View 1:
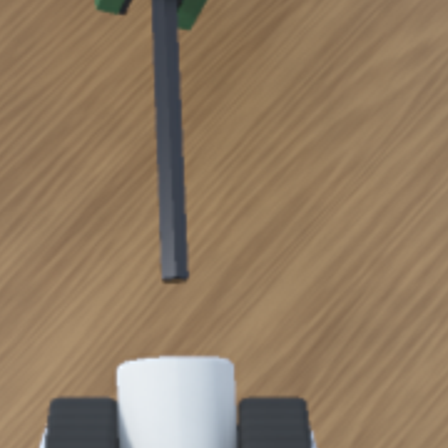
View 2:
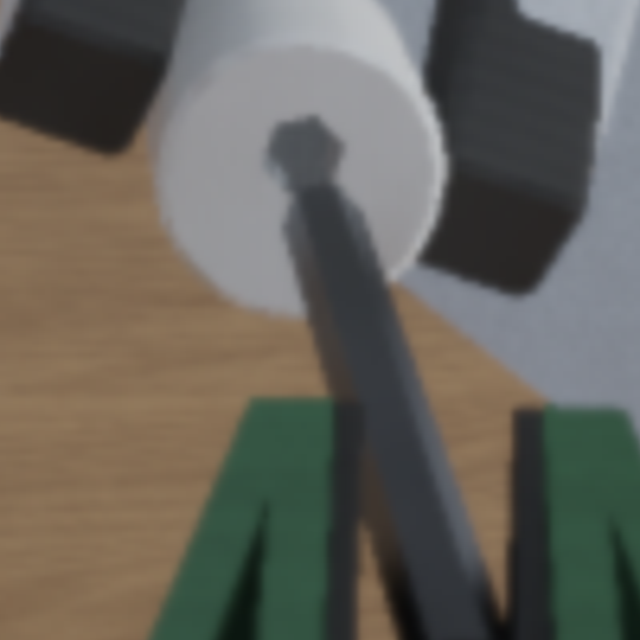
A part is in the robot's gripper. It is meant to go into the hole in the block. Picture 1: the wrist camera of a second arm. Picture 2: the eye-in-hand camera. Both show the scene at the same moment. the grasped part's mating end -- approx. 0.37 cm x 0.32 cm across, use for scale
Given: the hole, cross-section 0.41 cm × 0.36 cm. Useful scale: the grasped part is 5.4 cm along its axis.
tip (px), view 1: (175, 281)
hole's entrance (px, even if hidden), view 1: (178, 362)
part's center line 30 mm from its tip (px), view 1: (165, 47)
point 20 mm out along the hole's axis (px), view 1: (172, 197)
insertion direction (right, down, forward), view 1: [0.04, 0.97, -0.22]
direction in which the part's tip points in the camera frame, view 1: [0.04, 0.97, -0.23]
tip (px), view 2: (321, 217)
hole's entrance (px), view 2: (303, 155)
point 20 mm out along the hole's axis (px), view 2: (344, 290)
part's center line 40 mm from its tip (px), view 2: (430, 566)
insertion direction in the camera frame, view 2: [-0.09, -0.09, 0.99]
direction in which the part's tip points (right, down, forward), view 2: [-0.09, -0.09, 0.99]
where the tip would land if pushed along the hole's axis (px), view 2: (302, 156)
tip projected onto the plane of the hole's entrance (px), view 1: (178, 362)
